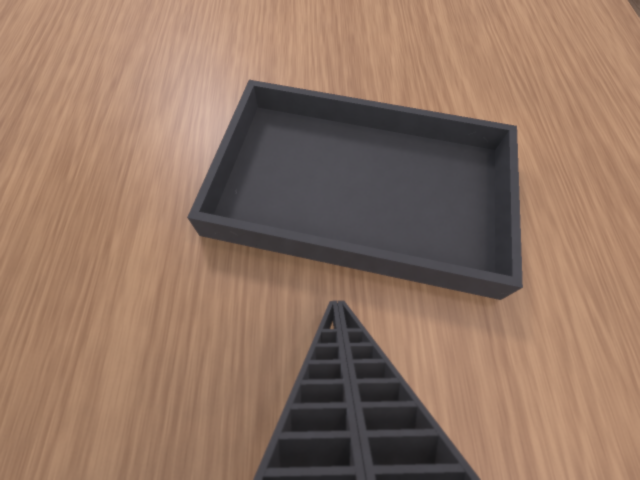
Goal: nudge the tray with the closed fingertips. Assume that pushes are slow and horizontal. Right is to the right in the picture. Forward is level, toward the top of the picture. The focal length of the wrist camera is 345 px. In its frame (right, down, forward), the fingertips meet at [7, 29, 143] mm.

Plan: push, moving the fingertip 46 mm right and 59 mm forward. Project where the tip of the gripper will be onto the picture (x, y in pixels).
[429, 191]

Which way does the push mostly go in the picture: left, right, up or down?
up

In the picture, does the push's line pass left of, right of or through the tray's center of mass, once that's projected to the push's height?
Right of it

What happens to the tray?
It slides, and turns counterclockwise by about 30° (seen from above).

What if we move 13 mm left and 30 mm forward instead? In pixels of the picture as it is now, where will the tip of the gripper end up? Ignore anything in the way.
[306, 244]
